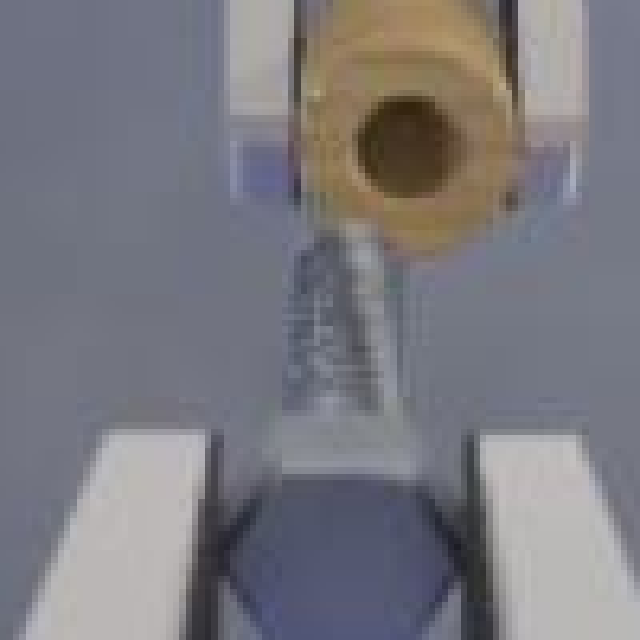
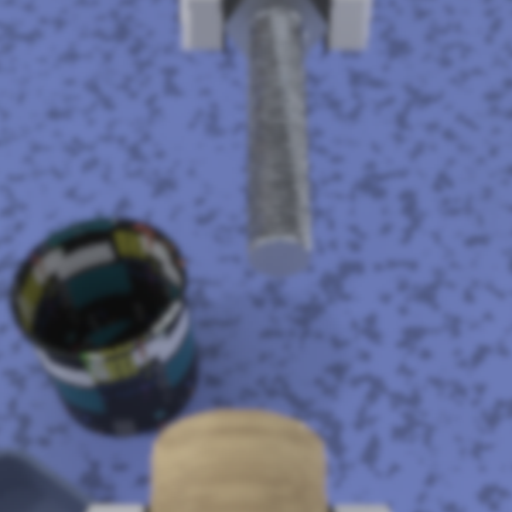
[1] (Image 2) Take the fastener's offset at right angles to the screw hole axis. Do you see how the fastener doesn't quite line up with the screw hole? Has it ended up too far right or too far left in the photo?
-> It's ended up too far right.

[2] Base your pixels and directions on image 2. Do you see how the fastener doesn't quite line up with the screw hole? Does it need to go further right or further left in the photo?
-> It needs to go further left.

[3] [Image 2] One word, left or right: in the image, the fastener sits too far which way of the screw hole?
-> right

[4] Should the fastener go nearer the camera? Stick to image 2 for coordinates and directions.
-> Yes

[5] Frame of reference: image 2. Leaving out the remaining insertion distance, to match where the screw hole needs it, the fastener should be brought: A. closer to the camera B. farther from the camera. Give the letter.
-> A
